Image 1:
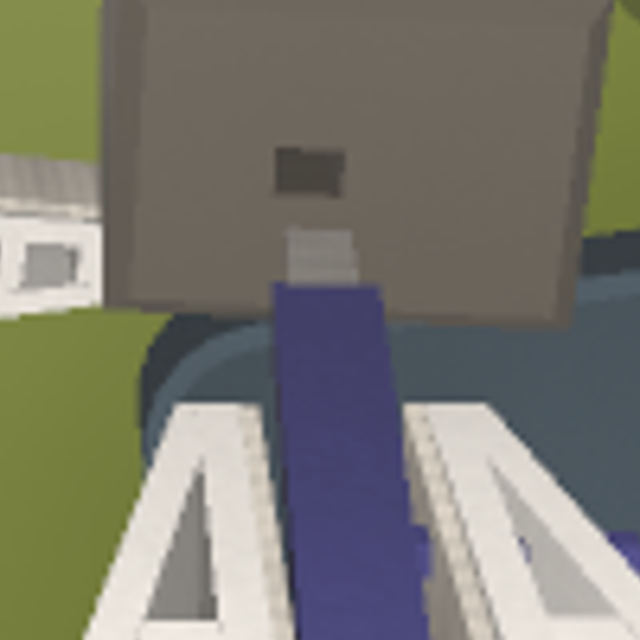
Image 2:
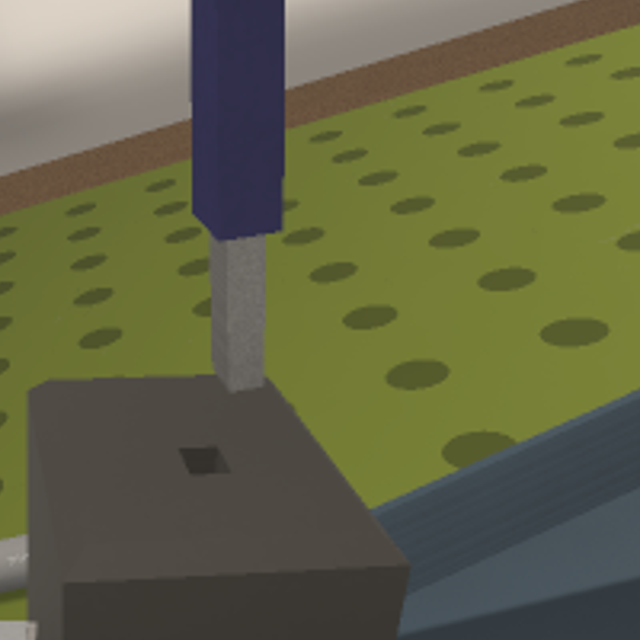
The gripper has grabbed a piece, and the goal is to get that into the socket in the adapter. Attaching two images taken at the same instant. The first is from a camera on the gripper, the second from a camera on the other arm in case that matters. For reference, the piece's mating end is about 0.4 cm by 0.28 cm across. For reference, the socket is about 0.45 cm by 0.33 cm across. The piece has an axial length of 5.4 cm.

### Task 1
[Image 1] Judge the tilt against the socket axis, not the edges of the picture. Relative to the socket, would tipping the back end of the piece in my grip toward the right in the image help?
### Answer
Yes
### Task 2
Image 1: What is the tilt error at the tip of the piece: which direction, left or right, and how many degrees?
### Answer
Right, 3°
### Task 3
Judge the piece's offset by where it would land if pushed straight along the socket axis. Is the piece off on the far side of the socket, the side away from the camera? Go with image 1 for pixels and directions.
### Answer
Yes
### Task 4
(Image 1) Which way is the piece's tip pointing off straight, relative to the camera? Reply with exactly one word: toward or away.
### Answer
away
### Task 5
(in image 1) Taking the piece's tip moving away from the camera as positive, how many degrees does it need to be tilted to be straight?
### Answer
-8°
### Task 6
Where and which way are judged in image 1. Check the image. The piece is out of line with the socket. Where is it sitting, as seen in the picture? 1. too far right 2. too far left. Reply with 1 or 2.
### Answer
2
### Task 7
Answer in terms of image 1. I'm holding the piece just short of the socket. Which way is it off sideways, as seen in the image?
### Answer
Left.
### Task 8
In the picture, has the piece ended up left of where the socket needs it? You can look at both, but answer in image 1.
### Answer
Yes
